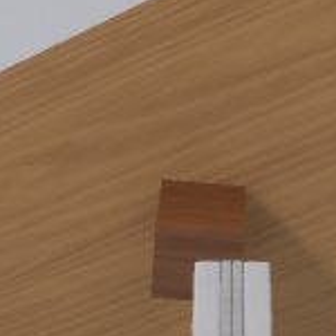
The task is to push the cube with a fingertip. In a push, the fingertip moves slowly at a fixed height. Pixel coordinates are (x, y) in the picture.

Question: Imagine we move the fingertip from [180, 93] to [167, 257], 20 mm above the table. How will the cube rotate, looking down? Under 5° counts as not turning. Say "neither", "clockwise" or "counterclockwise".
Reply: counterclockwise
